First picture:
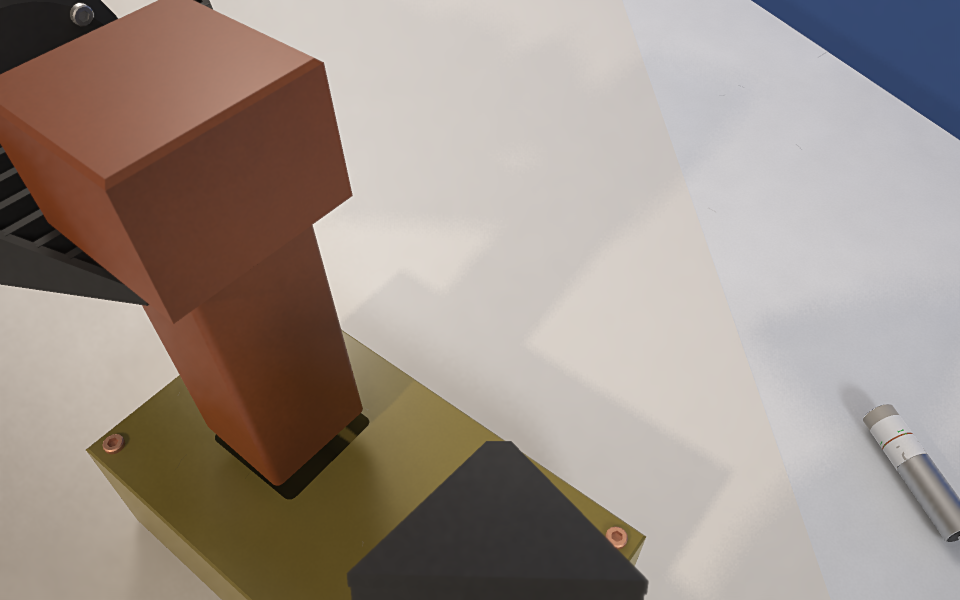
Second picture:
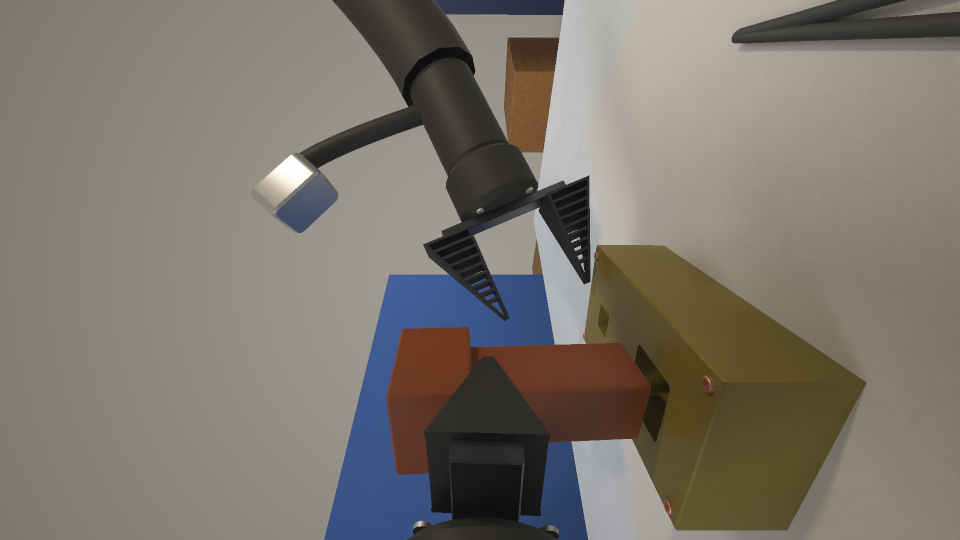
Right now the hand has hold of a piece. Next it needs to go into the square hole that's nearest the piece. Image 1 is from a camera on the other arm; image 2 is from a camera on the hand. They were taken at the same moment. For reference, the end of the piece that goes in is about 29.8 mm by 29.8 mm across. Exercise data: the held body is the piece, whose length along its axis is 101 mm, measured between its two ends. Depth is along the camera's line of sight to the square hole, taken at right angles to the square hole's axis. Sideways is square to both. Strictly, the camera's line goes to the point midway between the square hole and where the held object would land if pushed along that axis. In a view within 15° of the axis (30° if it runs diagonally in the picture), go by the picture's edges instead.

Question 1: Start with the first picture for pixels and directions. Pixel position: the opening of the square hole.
[292, 429]
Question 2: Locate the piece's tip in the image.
[285, 415]
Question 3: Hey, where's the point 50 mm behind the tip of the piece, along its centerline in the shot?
[231, 284]
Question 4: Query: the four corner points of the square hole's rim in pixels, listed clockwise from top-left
[211, 437], [295, 364], [372, 421], [290, 502]
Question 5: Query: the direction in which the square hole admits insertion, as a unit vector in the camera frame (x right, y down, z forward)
[-0.01, 0.65, 0.76]
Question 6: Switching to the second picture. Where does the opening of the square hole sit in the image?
[646, 391]
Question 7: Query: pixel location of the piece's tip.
[628, 388]
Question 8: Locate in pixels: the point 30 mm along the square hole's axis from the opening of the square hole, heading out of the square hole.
[579, 390]
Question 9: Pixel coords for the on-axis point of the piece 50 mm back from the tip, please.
[517, 392]
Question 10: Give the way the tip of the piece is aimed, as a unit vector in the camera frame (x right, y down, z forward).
[1.00, -0.01, 0.06]
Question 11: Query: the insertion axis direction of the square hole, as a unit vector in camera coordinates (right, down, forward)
[1.00, 0.00, 0.00]
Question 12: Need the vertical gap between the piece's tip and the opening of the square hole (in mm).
8.4 mm
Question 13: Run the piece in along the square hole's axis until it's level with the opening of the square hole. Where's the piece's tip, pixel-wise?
[646, 388]
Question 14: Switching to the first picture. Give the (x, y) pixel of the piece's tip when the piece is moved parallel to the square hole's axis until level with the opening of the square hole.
[290, 432]
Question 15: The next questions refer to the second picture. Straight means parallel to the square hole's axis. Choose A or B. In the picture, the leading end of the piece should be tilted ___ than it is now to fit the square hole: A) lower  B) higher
A
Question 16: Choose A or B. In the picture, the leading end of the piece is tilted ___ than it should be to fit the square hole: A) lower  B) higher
B
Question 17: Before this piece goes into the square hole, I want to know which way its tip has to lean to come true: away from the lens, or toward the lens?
Toward the lens
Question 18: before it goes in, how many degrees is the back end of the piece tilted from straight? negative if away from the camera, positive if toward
+3°
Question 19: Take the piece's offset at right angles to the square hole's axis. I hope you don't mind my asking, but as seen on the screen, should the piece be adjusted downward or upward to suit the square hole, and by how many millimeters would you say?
Downward, 1.0 mm
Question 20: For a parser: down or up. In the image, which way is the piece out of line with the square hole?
up
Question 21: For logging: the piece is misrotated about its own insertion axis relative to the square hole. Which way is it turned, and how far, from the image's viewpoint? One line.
clockwise 2 degrees
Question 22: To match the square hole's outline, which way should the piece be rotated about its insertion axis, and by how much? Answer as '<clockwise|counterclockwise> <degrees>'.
counterclockwise 2
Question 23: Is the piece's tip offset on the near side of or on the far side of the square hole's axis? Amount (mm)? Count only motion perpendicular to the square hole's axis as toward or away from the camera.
Near side, 0.4 mm
